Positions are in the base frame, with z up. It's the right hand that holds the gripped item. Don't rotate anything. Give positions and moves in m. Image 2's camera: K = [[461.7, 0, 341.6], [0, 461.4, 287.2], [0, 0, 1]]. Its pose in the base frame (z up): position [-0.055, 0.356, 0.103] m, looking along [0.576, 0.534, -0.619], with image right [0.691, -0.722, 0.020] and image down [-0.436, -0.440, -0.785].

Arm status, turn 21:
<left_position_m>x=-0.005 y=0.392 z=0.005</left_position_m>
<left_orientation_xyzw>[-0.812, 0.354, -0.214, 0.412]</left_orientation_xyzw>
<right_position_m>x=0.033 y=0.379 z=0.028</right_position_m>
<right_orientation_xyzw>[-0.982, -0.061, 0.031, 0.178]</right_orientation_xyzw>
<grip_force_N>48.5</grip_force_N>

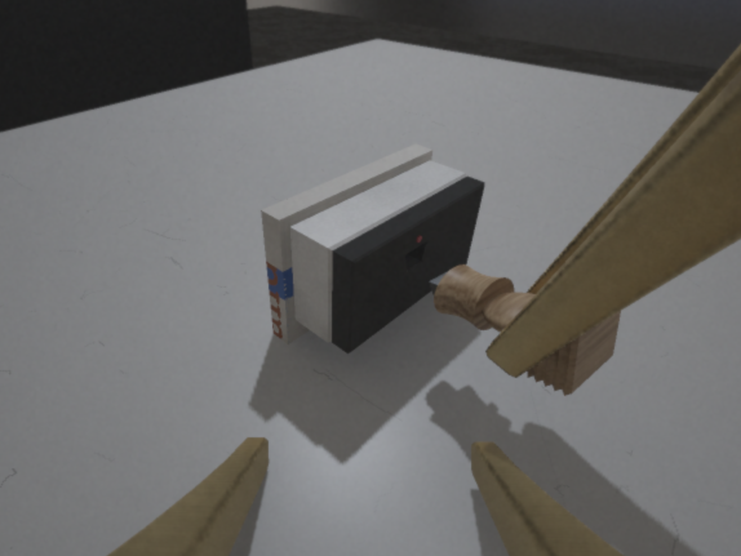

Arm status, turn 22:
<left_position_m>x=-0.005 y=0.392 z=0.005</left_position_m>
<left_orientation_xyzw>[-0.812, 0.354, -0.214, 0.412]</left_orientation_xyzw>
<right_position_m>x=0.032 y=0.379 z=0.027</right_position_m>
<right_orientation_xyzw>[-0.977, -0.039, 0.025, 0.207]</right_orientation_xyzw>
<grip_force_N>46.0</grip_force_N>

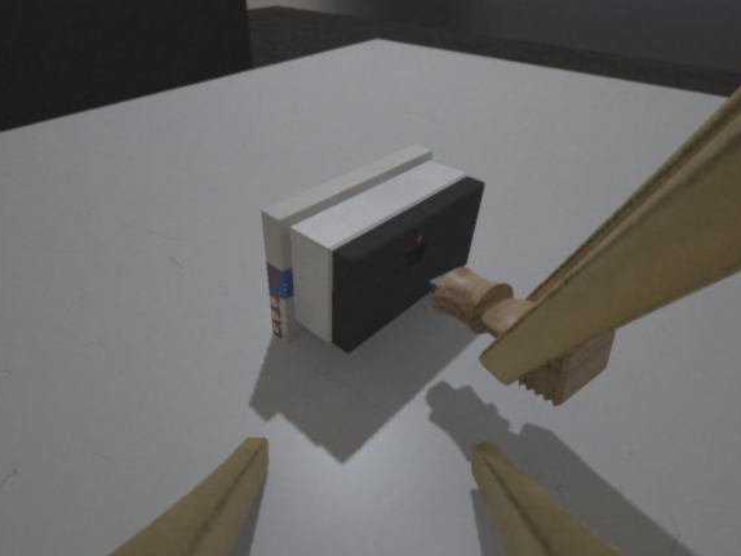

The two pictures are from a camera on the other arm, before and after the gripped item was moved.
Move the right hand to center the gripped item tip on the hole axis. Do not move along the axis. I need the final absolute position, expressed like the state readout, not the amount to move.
x=0.032 y=0.379 z=0.031

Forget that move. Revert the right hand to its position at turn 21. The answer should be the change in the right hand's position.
x=0.001 y=0.000 z=0.001

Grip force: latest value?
46.0 N
